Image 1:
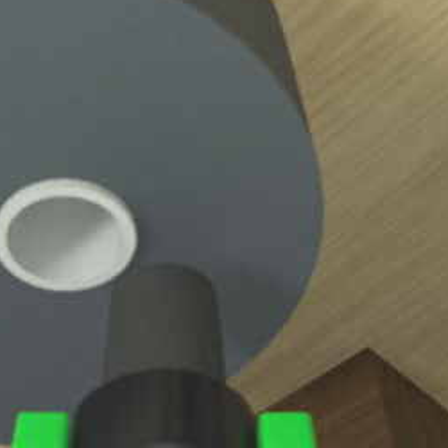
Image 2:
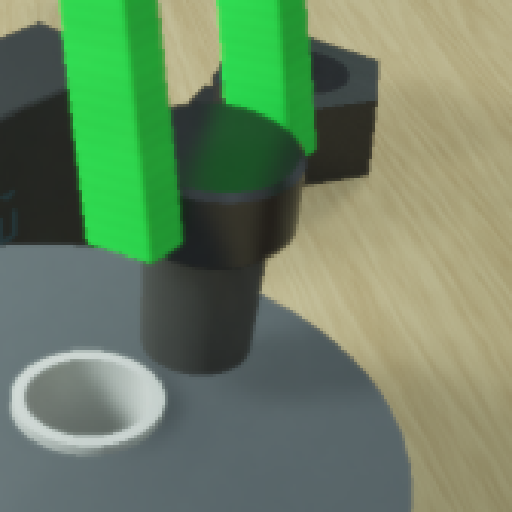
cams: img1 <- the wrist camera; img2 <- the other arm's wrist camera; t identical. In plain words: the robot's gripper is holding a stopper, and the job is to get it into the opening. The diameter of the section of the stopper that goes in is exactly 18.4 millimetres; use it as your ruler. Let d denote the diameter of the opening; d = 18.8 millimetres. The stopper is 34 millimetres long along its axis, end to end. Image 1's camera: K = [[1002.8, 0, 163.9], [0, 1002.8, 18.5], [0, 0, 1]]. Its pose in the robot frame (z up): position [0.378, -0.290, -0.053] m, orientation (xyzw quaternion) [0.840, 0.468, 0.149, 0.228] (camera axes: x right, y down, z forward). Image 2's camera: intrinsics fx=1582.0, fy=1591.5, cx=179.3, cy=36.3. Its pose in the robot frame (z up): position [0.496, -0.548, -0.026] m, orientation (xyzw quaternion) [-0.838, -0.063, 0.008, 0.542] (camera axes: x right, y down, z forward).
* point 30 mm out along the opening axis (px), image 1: [54, 399]
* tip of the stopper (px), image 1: [164, 298]
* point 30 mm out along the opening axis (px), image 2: [94, 220]
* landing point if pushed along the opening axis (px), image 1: [162, 272]
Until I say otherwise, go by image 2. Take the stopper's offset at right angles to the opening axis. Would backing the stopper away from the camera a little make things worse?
Yes
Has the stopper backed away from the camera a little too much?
Yes
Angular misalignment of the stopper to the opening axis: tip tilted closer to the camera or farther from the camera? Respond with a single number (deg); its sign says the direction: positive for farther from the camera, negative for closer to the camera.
4
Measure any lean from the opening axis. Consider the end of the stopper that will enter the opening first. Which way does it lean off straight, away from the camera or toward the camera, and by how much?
Away from the camera, 4°
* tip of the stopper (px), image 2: [195, 338]
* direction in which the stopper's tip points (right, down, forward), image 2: [-0.08, 0.88, 0.47]
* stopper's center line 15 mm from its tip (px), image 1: [164, 380]
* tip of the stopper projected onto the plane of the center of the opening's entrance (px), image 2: [193, 369]
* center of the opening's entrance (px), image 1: [65, 240]
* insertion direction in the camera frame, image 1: [-0.04, -0.52, 0.85]
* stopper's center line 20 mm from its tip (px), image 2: [207, 229]
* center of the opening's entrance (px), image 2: [88, 396]
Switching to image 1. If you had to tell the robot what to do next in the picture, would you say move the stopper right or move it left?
I'd say move it left.
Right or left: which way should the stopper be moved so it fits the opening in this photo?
left
